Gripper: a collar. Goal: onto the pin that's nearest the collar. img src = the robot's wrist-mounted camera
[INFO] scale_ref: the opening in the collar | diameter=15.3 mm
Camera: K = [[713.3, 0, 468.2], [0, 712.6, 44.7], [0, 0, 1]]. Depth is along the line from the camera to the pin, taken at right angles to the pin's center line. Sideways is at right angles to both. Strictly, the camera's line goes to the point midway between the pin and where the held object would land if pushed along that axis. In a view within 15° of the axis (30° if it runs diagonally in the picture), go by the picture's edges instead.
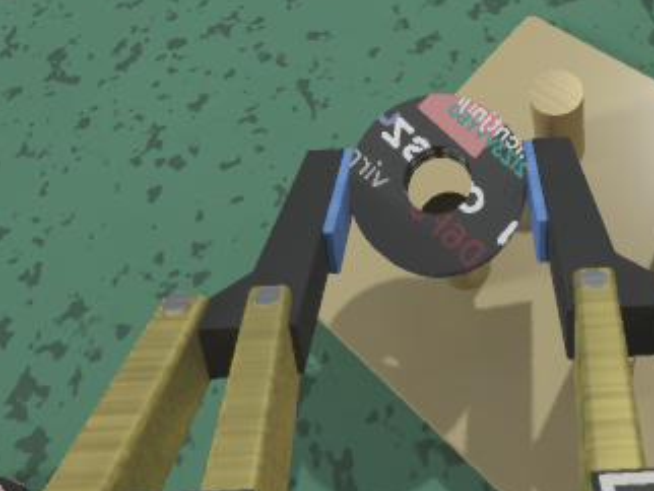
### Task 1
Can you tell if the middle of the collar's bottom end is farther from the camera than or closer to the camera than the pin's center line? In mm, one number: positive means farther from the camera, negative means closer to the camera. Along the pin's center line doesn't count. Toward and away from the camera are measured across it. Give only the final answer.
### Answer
4.4

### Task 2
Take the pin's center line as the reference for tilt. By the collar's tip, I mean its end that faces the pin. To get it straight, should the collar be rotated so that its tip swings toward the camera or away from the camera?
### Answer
Toward the camera

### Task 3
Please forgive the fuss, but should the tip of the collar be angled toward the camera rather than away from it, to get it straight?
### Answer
Yes
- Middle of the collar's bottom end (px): (440, 189)
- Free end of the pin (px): (447, 219)
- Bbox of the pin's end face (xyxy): [418, 191, 476, 248]
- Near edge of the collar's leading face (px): (473, 270)
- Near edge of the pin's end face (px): (458, 245)
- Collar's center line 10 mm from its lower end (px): (438, 181)
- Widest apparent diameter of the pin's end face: 60 px
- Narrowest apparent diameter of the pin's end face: 55 px
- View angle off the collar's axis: 11°
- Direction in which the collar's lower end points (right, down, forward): [0.02, 0.38, 0.93]
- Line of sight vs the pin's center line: 25°
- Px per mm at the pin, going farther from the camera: 3.9
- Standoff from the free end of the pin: 6.7 mm
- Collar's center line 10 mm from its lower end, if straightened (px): (433, 170)
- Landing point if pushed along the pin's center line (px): (445, 201)
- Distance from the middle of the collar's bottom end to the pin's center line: 4.6 mm
